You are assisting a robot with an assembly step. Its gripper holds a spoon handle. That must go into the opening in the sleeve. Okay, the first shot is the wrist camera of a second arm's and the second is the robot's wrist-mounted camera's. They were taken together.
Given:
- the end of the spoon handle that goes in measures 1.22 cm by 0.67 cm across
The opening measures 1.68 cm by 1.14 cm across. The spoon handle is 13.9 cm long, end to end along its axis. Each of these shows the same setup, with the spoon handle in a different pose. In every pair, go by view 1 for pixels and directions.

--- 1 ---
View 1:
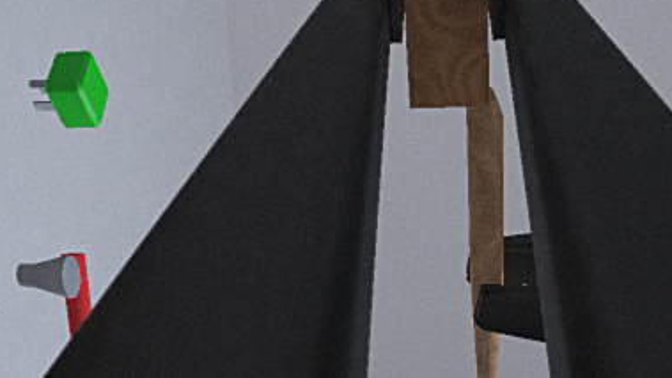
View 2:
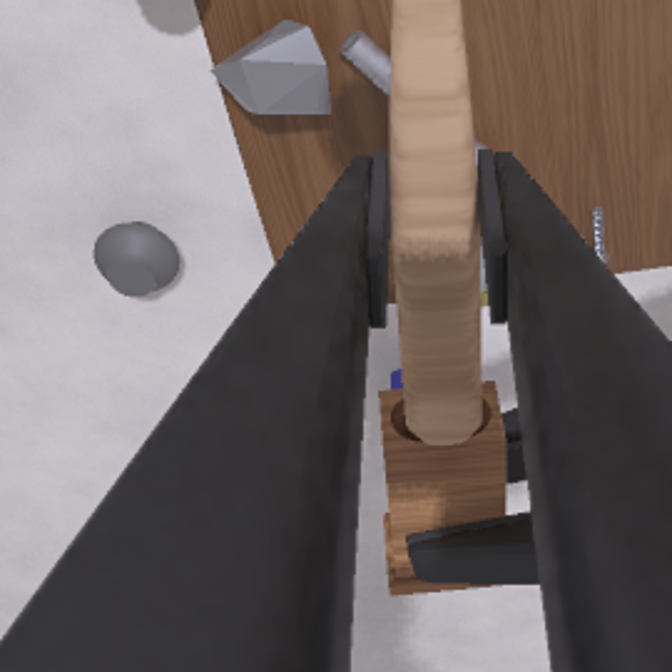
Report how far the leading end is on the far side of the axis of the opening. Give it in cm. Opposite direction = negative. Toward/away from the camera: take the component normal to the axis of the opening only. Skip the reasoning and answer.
0.01
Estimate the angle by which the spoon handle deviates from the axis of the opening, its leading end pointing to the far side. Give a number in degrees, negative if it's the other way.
0
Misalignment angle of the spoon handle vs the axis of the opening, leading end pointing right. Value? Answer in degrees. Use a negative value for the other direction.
0
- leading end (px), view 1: (484, 94)
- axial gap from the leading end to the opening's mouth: 0.25 cm

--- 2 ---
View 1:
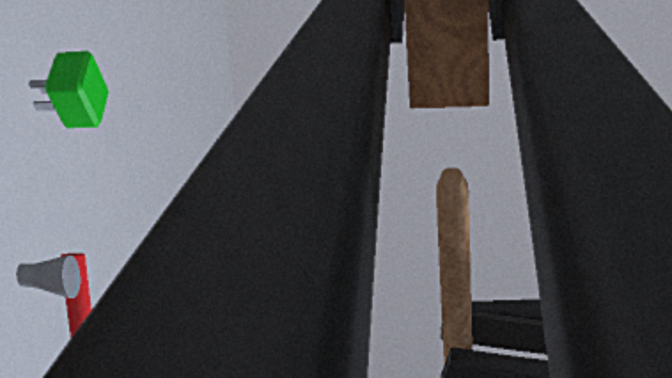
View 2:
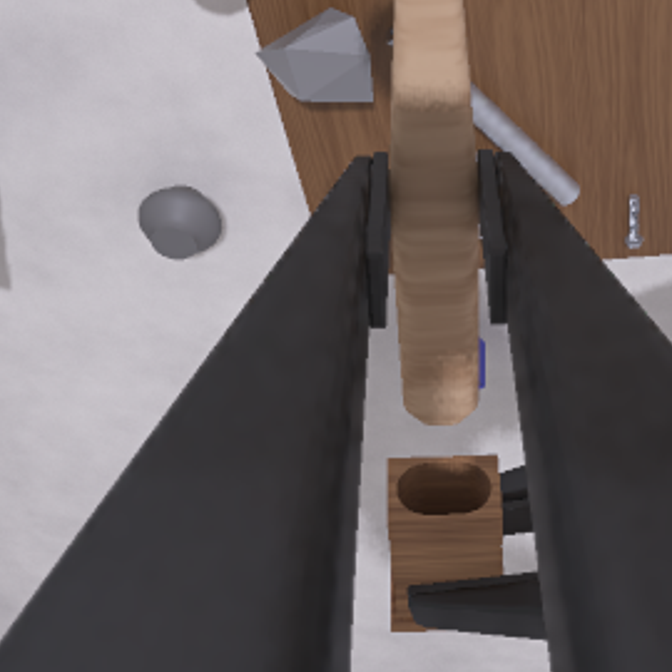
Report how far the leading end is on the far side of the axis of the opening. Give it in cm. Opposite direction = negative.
0.00
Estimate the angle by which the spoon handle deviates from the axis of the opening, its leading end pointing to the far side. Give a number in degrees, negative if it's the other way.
0
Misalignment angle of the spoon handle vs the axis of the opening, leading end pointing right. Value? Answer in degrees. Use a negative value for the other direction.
0
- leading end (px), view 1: (451, 176)
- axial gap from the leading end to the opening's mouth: 2.16 cm

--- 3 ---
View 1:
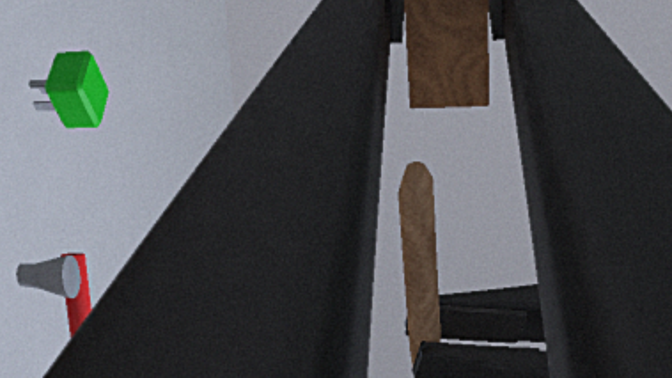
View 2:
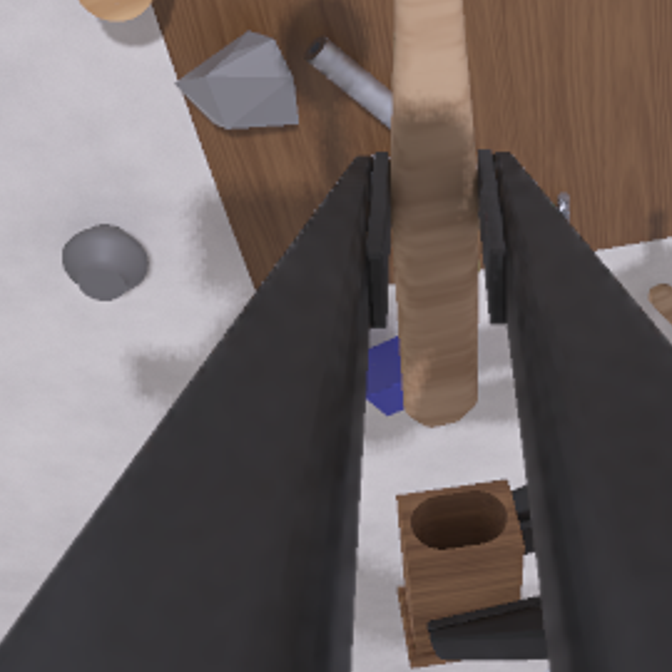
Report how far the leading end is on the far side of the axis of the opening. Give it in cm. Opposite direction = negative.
0.16
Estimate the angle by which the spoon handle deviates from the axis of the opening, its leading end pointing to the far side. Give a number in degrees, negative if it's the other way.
0
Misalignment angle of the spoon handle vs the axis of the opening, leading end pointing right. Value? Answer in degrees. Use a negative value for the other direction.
0
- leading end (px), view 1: (414, 170)
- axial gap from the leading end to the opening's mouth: 2.08 cm

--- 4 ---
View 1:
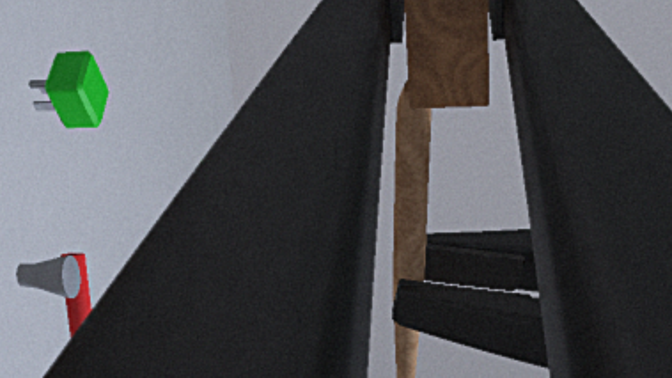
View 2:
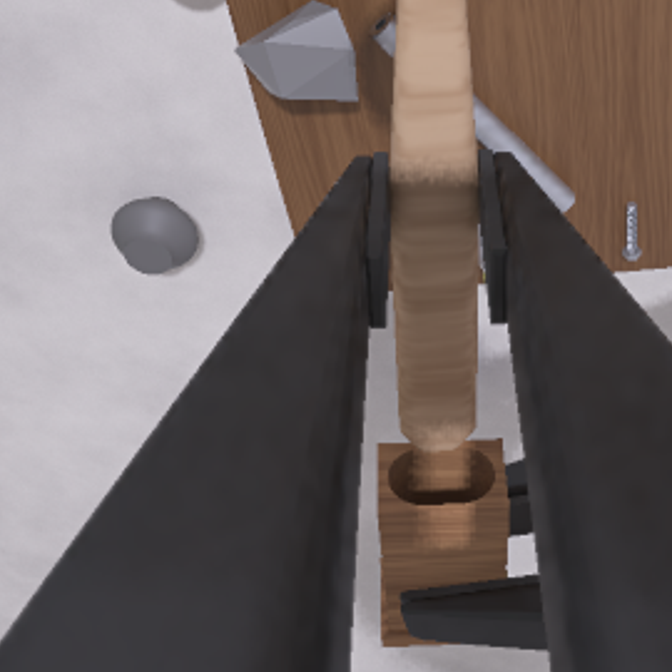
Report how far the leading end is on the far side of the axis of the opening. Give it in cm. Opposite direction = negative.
0.04
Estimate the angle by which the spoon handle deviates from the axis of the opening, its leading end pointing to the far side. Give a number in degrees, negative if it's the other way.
0
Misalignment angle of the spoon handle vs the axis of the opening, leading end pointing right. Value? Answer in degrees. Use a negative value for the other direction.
4
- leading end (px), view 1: (415, 86)
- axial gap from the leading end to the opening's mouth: 0.03 cm

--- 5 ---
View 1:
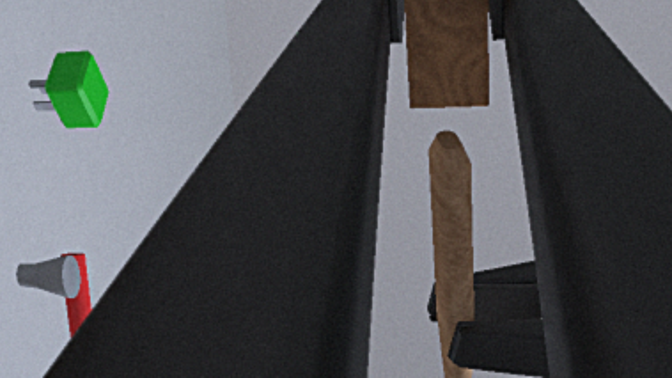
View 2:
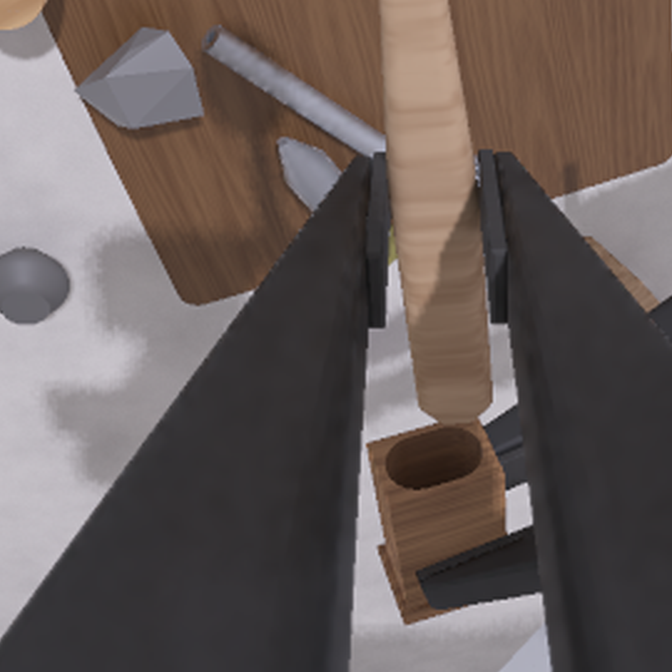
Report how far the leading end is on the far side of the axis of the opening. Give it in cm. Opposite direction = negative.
-0.48
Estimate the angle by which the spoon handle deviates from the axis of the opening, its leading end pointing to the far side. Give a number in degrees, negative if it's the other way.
-1
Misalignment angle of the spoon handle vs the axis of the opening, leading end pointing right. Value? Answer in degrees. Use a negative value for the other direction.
0
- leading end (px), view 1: (448, 139)
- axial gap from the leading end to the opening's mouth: 0.98 cm

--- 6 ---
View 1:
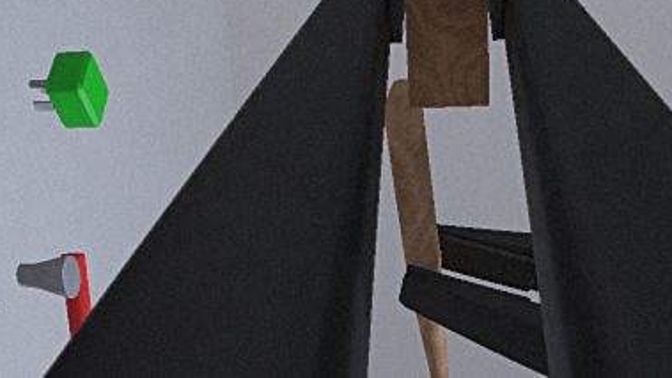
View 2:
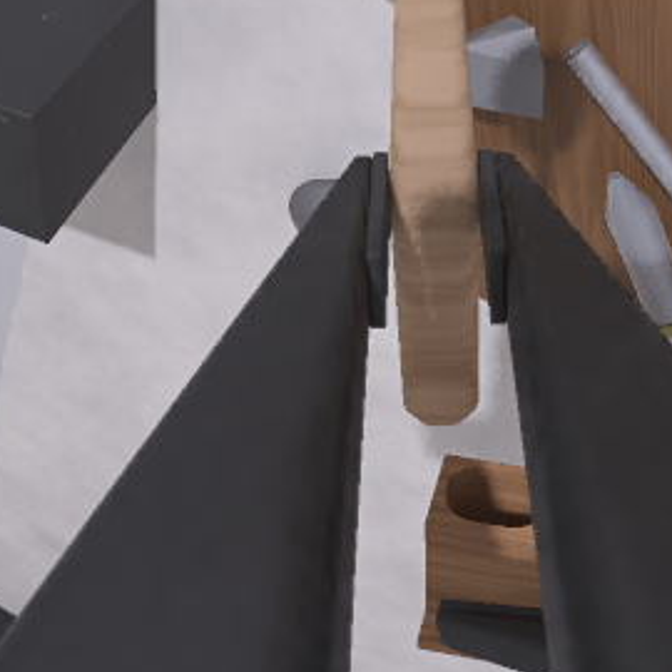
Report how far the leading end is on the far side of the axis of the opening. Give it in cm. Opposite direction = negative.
1.16
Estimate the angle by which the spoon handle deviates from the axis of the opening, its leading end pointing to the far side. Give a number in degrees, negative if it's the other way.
0
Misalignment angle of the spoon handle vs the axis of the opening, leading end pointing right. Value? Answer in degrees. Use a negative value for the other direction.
-3
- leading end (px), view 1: (400, 86)
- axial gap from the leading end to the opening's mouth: 0.58 cm
